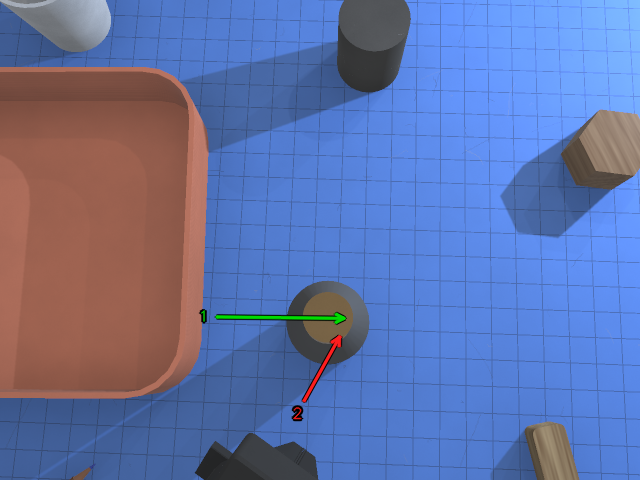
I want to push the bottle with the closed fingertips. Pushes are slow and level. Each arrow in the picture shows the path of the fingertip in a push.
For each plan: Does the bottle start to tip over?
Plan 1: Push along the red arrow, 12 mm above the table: No.
